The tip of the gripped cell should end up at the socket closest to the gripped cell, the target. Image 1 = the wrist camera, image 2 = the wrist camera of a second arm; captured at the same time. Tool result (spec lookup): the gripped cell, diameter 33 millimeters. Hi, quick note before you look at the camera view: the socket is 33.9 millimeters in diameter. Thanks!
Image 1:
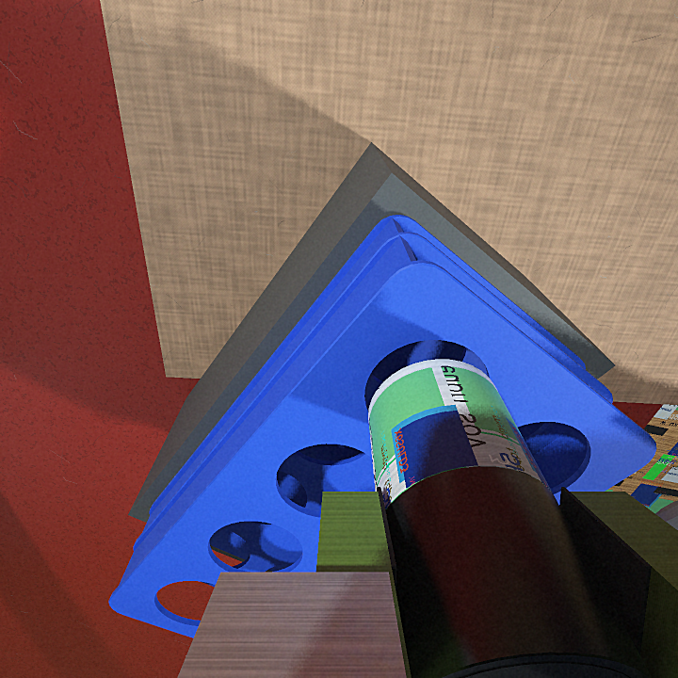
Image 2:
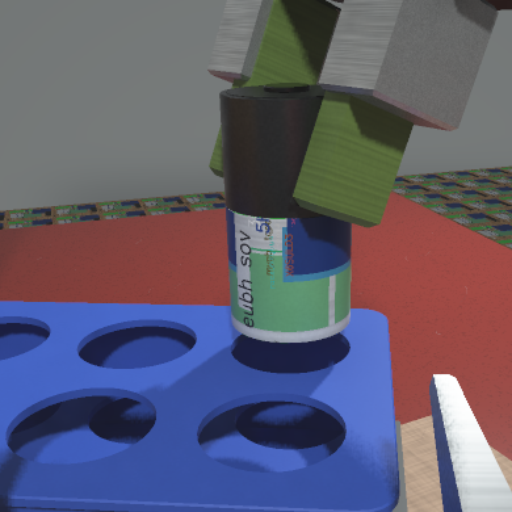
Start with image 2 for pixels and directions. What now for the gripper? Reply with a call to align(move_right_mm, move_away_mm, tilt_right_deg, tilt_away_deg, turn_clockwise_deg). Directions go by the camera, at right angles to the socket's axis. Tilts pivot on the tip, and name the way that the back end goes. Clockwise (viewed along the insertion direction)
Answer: align(-0.3, -0.2, 0, 0, 0)
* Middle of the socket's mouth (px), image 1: [426, 393]
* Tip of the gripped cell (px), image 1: [432, 412]
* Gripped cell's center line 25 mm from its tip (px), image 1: [456, 492]
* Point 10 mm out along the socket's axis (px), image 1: [434, 418]
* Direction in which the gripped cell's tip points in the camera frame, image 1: [-0.01, -0.52, 0.85]
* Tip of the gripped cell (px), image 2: [290, 319]
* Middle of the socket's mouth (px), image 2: [290, 346]
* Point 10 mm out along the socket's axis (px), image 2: [289, 313]
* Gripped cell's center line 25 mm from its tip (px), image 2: [289, 232]
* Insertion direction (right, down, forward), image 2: [0.01, 0.92, 0.40]
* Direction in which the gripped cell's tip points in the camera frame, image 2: [0.01, 0.92, 0.40]
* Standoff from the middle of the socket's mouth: 8.3 mm
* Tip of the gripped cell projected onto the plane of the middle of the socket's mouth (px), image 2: [291, 346]
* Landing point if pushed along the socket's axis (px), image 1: [427, 392]
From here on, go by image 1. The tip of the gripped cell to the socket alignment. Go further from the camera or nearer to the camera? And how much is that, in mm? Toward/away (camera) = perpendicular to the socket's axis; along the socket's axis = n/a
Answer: 0.3 mm further
